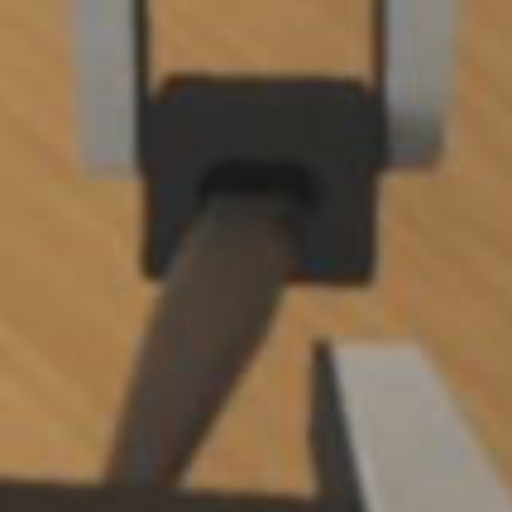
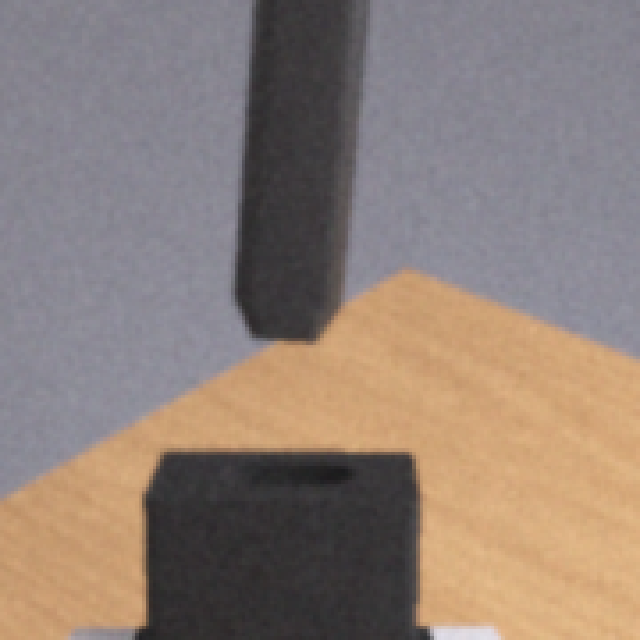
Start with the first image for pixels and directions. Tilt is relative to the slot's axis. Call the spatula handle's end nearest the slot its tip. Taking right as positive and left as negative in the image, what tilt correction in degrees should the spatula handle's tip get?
-5°
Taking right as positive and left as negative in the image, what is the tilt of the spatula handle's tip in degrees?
5°
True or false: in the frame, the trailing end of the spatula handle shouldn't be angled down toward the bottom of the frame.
True
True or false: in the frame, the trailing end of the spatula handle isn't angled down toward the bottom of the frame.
False
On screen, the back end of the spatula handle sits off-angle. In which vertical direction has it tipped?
Down
